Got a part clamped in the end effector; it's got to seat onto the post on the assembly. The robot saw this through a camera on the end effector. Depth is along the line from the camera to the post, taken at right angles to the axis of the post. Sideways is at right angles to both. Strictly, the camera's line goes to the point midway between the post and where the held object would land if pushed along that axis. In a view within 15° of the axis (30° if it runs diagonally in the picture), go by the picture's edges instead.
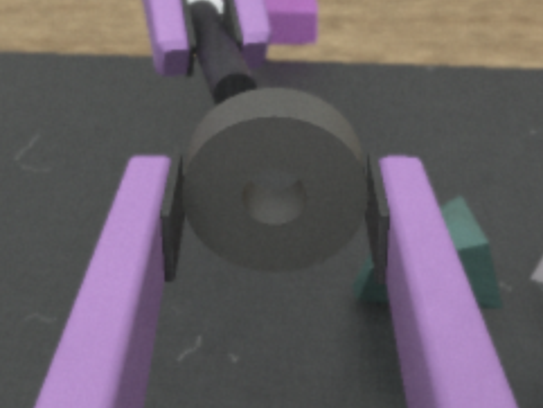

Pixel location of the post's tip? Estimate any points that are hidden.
[235, 93]

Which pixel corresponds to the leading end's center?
[274, 164]

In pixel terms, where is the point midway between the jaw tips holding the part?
[274, 184]

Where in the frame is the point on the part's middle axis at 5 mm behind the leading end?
[274, 181]

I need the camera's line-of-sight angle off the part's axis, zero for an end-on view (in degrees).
34 deg

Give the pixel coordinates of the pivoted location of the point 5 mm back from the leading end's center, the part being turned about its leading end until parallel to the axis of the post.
[282, 180]

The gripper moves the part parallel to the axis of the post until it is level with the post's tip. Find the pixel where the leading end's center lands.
[242, 95]
